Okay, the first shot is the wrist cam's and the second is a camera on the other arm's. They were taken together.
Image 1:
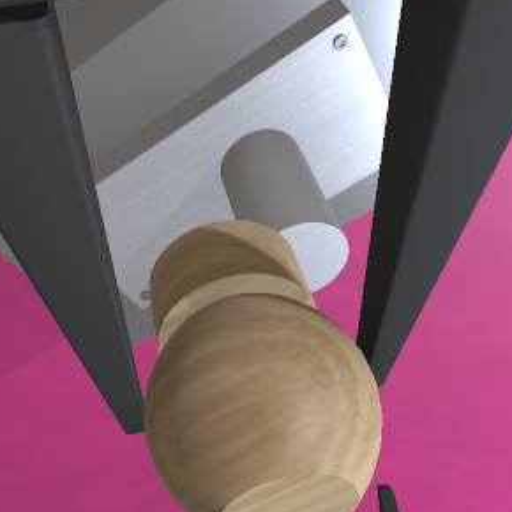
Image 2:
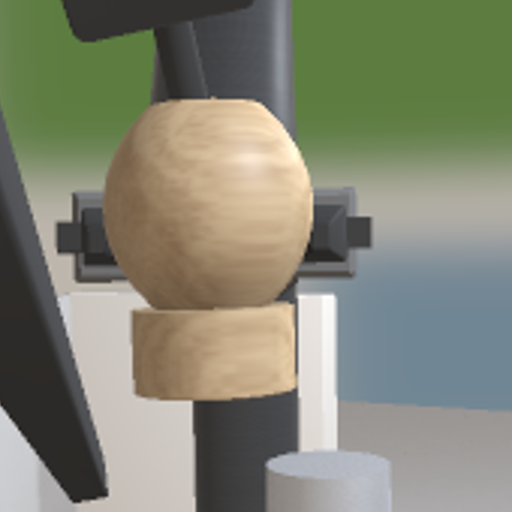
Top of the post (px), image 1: [301, 261]
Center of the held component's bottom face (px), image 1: [223, 281]
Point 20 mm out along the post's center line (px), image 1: [324, 315]
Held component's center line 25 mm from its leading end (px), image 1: [245, 359]
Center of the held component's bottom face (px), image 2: [215, 390]
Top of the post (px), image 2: [328, 463]
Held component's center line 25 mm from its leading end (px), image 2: [211, 275]
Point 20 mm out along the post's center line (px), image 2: [327, 369]
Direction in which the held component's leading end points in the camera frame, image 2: [0.03, 1.00, 0.07]
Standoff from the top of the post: 14 mm
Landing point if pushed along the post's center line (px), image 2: [216, 454]
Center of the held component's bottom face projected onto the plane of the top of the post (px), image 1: [212, 242]
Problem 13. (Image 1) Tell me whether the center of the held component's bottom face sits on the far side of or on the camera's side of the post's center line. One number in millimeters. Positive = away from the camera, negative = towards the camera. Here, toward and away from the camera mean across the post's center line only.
-17
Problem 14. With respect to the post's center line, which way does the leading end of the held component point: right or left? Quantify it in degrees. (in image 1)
0°
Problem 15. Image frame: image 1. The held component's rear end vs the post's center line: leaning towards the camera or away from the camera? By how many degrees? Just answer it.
2° towards
